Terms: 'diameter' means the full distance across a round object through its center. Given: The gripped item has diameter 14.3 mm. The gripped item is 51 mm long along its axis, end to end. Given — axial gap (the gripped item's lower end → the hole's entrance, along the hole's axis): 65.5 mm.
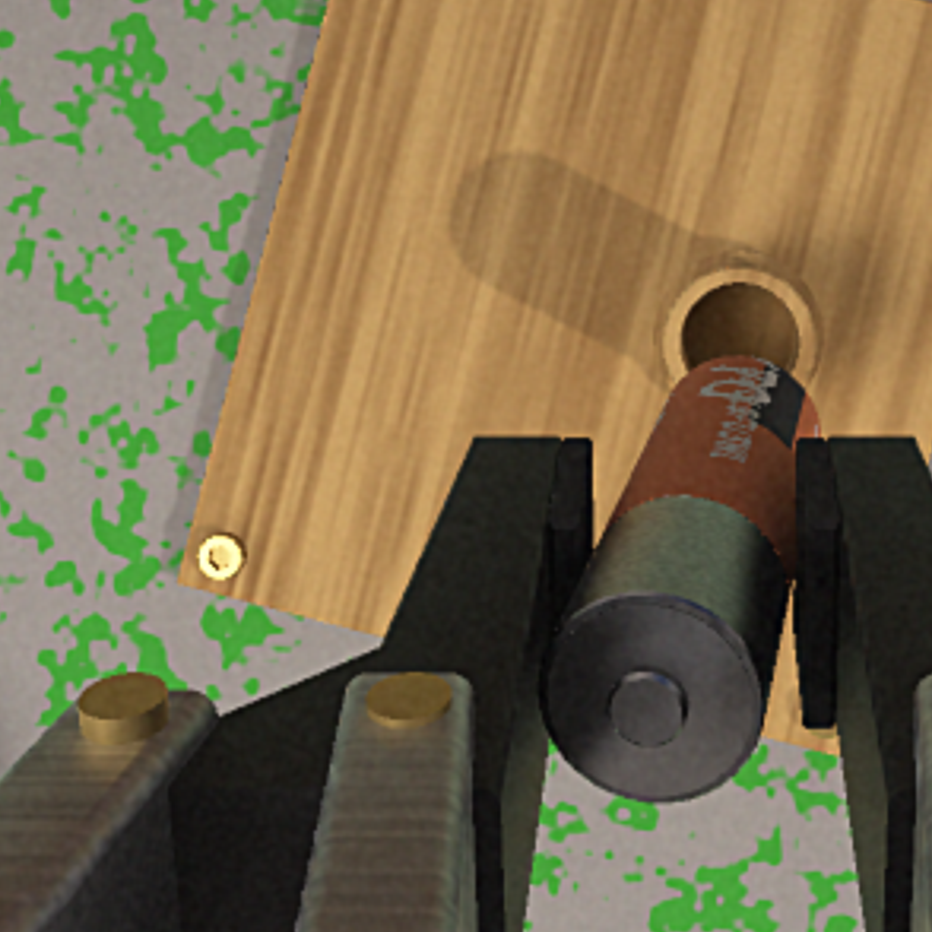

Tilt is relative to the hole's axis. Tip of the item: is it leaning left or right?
Right.
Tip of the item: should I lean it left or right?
Left.
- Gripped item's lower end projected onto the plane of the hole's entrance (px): [736, 382]
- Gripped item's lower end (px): [740, 431]
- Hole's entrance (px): [739, 342]
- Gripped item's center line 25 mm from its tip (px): [703, 542]
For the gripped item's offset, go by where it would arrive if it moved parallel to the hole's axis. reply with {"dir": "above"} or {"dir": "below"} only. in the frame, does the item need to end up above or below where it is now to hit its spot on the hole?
{"dir": "above"}
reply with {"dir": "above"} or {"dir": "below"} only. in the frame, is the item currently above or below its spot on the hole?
{"dir": "below"}
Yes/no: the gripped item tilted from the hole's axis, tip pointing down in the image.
No
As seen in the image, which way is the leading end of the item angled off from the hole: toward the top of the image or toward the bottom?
top
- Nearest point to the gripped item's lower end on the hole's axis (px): [744, 375]
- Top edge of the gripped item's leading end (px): [738, 354]
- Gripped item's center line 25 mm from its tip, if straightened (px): [743, 463]
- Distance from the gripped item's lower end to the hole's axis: 5.0 mm
